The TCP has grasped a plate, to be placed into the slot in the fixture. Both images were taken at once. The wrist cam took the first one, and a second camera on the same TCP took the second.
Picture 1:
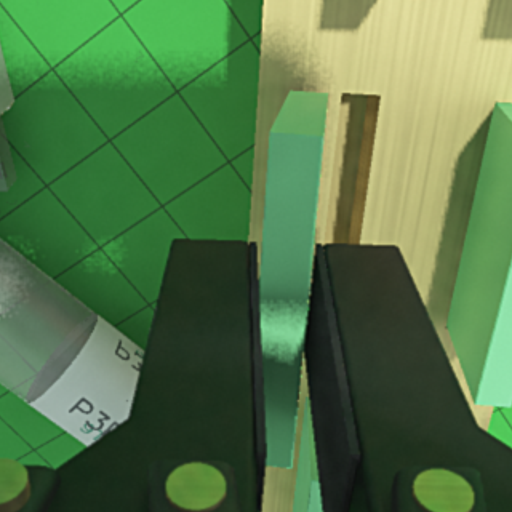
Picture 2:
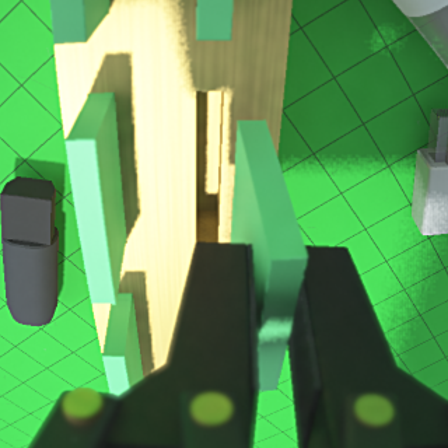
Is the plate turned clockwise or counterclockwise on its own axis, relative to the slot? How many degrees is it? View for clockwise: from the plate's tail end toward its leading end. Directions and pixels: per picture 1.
0°
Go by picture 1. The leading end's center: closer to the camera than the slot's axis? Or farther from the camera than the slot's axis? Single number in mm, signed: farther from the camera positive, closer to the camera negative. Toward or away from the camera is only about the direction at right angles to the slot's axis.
-3.2
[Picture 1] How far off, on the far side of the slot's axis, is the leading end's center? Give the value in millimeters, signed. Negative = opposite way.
-3.2
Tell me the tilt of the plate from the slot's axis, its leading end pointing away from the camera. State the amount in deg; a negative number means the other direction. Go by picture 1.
+9
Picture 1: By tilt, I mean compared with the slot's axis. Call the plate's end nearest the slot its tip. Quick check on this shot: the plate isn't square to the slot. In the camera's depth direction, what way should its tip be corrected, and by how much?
Toward the camera, 9°
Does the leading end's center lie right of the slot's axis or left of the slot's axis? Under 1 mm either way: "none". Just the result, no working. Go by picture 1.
Left
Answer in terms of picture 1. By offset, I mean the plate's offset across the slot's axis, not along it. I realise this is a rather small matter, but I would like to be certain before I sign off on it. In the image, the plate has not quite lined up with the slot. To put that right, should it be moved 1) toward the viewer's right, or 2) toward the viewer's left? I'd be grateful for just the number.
1
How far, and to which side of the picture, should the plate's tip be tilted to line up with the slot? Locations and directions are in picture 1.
3° to the left
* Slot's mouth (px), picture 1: (345, 216)
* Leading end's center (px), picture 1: (297, 223)
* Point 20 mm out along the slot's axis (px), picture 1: (355, 271)
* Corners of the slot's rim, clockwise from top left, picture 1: (341, 92), (381, 95), (348, 322), (314, 319)
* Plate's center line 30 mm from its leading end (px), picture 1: (286, 290)
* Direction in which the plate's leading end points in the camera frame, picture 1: [0.13, -0.37, 0.92]
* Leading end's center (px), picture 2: (245, 196)
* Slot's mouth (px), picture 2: (208, 173)
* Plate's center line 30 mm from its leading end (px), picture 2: (267, 300)
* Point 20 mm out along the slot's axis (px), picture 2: (209, 222)
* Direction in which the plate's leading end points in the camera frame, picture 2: [-0.12, -0.76, 0.63]
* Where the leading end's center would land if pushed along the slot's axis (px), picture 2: (243, 179)
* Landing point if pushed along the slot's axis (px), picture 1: (297, 205)
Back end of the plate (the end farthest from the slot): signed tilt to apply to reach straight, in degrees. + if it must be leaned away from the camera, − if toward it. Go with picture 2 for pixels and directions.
-9°
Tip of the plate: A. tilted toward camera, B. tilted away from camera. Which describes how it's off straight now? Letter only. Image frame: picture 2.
A
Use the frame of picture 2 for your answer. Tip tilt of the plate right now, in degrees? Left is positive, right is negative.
+4°
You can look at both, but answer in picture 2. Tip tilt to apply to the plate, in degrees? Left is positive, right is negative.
-4°
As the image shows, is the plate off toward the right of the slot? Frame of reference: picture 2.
Yes
